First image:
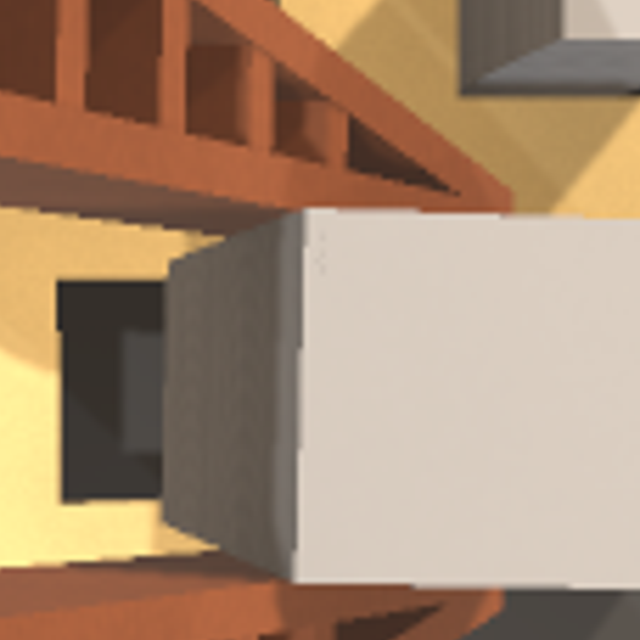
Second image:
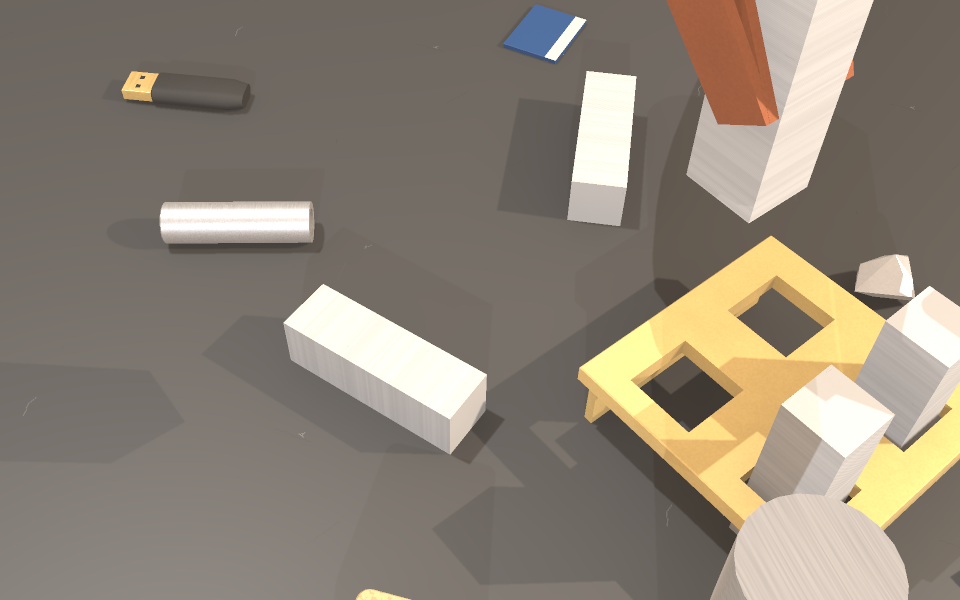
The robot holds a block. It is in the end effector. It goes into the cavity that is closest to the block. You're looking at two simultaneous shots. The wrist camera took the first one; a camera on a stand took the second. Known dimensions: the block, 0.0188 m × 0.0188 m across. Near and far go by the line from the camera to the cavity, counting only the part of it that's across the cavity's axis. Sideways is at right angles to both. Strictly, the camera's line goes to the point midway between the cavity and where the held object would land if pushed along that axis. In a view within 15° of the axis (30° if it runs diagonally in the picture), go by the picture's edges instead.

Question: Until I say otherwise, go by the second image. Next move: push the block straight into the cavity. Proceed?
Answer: Yes. It's lined up and straight, so slide it straight in.

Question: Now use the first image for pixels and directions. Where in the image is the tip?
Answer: (293, 395)

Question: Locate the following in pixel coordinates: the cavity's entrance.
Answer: (169, 391)

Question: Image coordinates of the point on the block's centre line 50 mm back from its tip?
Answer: (437, 399)

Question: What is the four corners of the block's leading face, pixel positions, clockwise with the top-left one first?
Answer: (167, 261), (425, 269), (417, 528), (160, 523)

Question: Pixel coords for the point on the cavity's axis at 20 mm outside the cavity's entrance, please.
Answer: (194, 391)

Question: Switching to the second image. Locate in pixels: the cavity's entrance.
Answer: (686, 384)

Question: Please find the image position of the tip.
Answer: (746, 180)

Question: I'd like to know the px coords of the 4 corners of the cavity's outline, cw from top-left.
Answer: (630, 379), (685, 340), (743, 390), (688, 432)

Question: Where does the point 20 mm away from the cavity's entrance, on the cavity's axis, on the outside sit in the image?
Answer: (699, 341)

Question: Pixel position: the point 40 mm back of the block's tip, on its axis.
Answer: (790, 29)

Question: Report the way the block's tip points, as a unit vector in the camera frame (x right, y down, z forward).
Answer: [-0.02, 0.64, 0.77]

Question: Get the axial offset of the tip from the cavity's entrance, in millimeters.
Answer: 79 mm

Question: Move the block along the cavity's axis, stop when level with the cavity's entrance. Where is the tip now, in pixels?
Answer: (686, 385)

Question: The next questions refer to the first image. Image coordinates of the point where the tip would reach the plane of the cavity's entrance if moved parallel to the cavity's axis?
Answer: (169, 392)

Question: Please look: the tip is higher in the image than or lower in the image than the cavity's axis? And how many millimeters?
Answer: 0 mm
